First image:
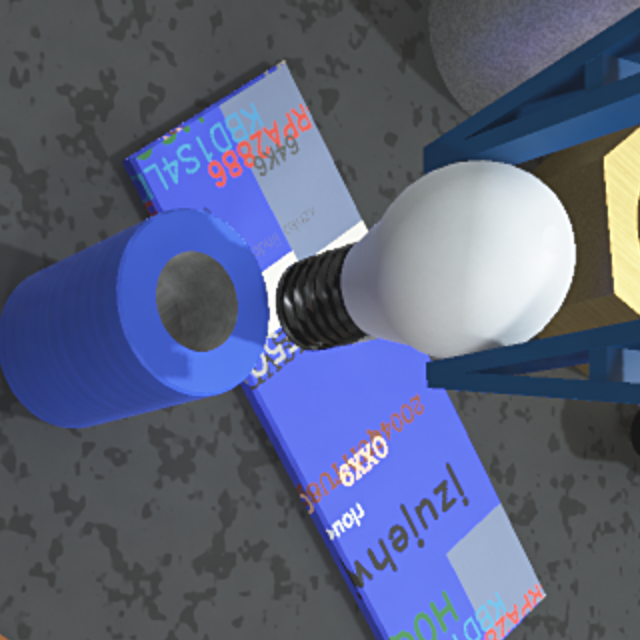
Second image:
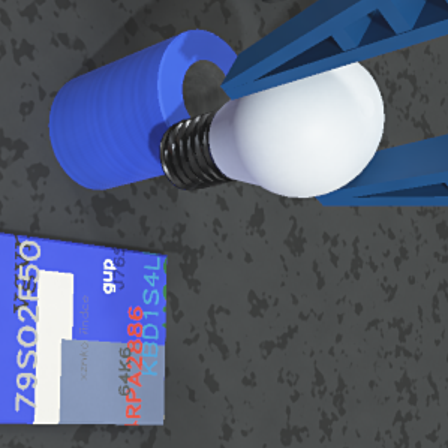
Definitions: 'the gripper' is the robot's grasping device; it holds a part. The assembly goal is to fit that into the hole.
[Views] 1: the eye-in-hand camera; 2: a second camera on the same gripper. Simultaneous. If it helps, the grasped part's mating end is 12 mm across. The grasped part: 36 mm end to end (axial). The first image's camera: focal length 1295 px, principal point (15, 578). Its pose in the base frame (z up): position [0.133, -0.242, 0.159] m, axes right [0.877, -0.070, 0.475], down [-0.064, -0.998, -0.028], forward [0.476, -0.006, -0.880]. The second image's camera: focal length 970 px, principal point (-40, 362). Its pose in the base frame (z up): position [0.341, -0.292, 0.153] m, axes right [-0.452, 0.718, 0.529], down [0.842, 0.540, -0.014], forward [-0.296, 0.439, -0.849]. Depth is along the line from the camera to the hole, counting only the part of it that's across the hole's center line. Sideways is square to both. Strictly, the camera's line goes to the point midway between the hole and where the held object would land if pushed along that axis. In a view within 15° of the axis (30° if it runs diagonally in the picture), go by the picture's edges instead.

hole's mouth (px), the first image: (197, 301)
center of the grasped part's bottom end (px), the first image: (308, 306)
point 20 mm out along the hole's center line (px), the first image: (307, 262)
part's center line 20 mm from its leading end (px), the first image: (431, 273)
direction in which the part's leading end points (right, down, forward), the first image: [-0.50, 0.01, 0.87]
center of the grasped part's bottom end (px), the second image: (184, 156)
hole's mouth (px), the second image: (207, 95)
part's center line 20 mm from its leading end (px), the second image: (276, 131)
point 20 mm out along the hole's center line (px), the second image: (301, 64)
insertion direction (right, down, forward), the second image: [-0.53, 0.01, 0.85]
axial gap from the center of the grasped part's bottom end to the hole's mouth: 2.8 mm
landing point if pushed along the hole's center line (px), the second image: (172, 159)
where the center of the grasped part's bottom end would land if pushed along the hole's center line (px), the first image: (293, 310)

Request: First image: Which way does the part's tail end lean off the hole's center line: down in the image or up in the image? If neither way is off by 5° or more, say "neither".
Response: neither

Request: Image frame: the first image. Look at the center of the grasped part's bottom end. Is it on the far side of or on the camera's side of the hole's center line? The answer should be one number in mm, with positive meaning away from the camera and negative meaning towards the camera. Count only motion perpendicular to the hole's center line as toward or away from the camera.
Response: 14.3

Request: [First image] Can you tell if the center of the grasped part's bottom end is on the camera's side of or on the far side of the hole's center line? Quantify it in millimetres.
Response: 14.3 mm to the far side

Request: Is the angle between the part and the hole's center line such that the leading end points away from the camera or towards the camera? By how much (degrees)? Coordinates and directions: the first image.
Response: 1° towards
